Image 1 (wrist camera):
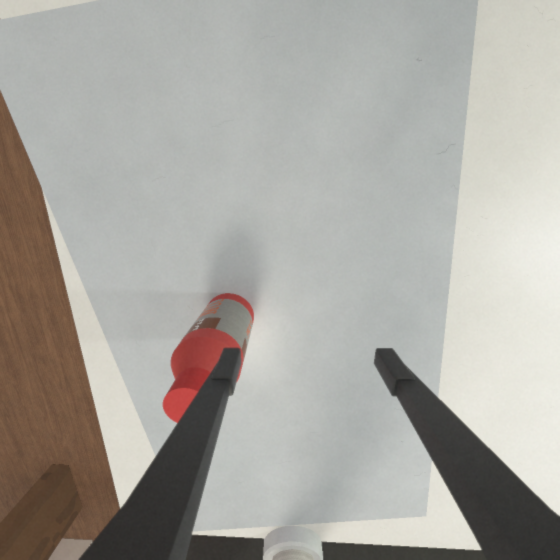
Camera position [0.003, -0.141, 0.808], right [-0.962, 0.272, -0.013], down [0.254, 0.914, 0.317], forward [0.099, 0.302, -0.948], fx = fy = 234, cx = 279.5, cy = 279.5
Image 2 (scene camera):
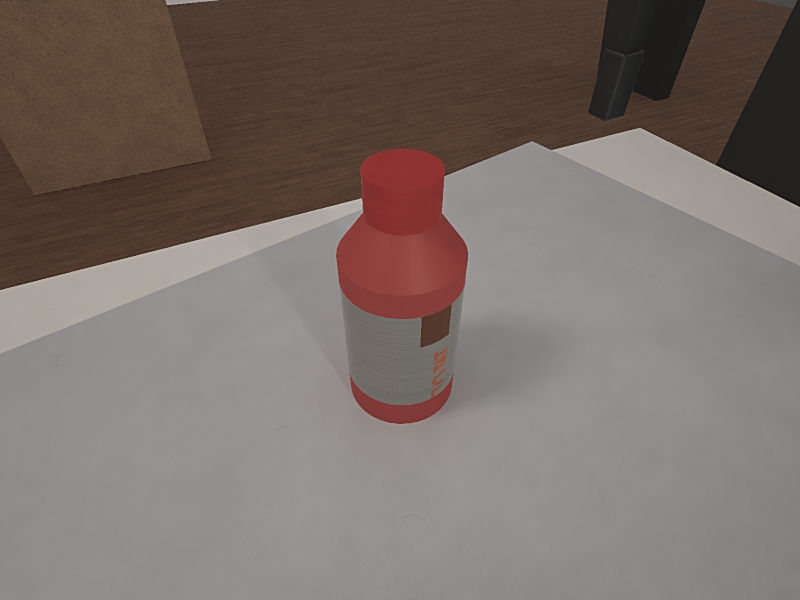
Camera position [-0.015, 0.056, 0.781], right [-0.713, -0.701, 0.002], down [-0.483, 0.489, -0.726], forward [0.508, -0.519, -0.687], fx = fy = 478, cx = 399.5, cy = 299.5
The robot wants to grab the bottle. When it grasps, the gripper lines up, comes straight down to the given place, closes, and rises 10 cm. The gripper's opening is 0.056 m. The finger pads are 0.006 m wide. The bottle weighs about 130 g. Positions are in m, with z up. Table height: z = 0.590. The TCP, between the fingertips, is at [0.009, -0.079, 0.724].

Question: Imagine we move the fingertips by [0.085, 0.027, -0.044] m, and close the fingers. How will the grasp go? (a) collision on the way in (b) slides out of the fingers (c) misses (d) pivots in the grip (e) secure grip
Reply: e

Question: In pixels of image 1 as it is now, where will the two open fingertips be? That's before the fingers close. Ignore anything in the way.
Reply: [146, 375] and [229, 376]

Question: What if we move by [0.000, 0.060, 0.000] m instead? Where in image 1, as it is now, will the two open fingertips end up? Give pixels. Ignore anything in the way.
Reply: [279, 453] and [392, 454]

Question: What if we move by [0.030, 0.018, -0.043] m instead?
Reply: [217, 347] and [305, 347]

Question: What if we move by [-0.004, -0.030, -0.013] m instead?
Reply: [233, 277] and [362, 277]

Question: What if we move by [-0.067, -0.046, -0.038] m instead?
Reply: [353, 201] and [468, 200]

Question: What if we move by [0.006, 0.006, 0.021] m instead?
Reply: [219, 410] and [380, 411]

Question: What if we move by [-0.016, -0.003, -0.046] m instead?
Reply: [278, 297] and [372, 297]

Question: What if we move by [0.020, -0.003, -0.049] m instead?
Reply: [222, 310] and [312, 310]

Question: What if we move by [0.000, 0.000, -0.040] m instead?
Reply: [252, 313] and [348, 312]
